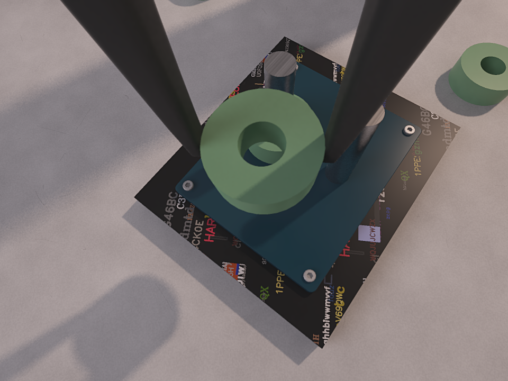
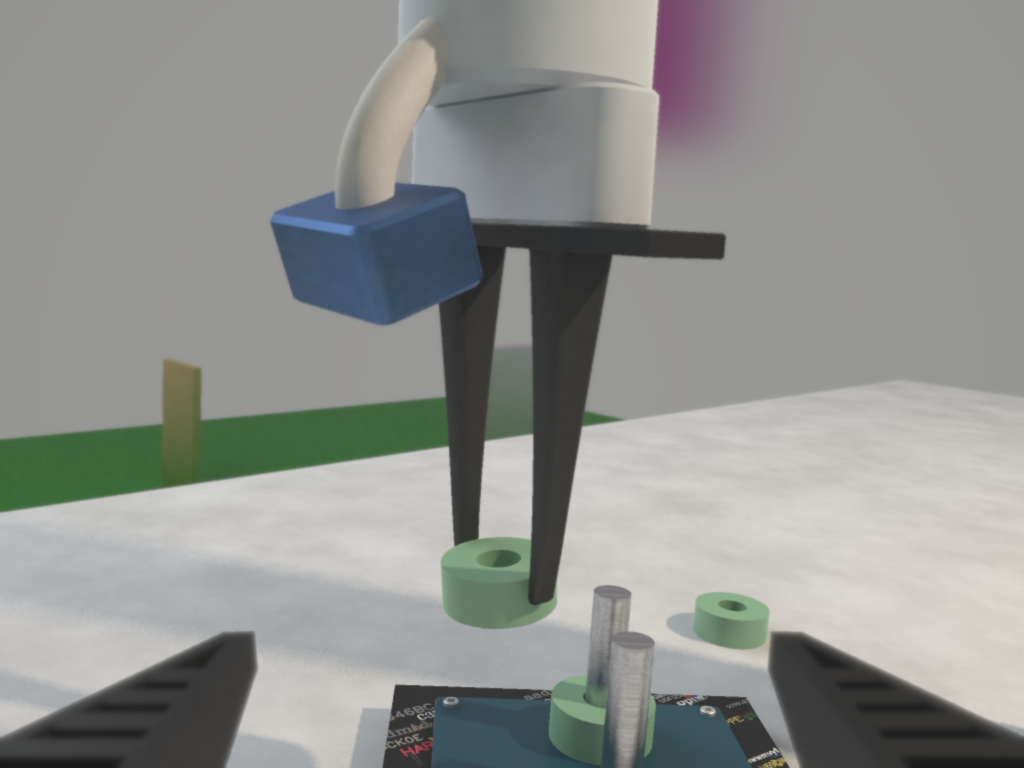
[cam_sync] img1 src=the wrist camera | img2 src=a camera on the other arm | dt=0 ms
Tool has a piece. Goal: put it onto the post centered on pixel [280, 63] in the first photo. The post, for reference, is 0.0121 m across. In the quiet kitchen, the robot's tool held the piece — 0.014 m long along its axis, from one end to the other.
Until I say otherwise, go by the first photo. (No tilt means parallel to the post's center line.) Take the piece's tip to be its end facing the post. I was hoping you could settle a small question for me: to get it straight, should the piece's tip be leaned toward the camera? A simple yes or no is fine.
Yes
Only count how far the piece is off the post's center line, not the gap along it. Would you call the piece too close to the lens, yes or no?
Yes
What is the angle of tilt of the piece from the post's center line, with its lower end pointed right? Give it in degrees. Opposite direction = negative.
1
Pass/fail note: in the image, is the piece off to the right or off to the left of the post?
Off to the left
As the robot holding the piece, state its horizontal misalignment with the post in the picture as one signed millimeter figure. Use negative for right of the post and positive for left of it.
+5 mm
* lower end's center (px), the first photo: [263, 161]
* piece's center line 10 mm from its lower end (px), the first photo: [262, 149]
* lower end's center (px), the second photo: [500, 602]
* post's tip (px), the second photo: [612, 592]
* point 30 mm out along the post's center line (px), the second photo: [620, 501]
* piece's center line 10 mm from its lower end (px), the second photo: [498, 570]
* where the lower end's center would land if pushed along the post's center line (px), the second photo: [499, 612]
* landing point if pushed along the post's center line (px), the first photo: [264, 165]
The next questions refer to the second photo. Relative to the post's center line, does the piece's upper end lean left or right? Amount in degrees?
left, 5°
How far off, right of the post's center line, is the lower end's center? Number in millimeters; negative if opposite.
-34
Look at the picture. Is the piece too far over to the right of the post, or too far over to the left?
left
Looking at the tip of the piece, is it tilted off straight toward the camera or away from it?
Away
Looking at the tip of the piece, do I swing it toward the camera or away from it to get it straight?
Toward
